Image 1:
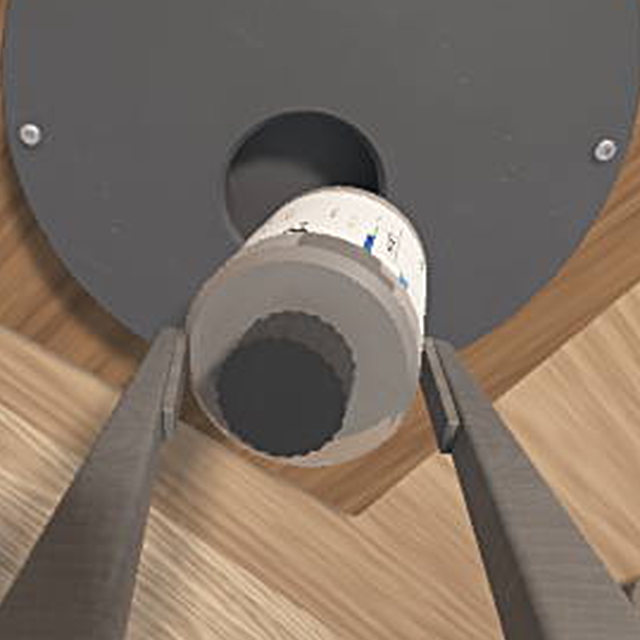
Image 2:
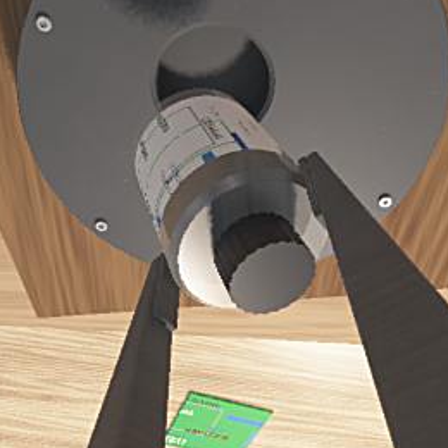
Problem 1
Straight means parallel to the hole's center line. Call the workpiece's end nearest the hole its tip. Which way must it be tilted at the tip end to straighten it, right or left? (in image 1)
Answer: left

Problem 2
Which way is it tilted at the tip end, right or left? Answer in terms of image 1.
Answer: right

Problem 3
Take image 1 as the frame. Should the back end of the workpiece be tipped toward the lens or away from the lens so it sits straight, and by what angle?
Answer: Away from the lens, 13.1°

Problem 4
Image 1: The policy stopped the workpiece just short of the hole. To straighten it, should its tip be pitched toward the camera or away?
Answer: Its tip should be pitched toward the camera.

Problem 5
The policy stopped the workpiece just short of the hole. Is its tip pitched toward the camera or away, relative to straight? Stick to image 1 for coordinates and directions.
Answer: Its tip is pitched away from the camera.

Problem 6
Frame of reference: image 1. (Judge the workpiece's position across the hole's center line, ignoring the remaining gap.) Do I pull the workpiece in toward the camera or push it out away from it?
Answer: Pull it in toward the camera, 2.1 mm.

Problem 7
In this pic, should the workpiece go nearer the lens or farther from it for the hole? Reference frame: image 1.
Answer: Nearer

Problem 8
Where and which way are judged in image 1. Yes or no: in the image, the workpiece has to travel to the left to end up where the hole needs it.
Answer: Yes

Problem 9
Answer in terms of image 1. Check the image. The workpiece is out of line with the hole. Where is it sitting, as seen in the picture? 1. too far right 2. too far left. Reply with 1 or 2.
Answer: 1

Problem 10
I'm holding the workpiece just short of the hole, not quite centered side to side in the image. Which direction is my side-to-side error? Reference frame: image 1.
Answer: Rightward.
